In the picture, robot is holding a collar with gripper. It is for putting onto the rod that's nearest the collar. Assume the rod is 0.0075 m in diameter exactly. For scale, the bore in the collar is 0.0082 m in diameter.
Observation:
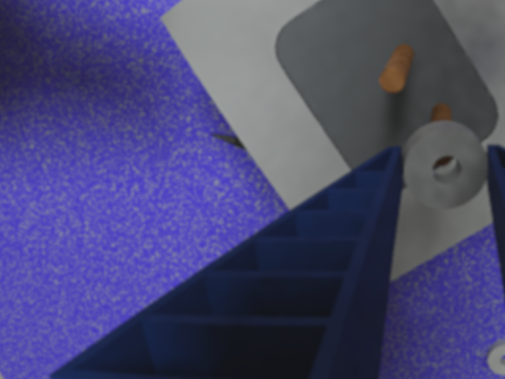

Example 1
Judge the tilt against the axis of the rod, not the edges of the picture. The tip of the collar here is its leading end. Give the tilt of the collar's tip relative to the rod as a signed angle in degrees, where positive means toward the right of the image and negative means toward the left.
-9.4°
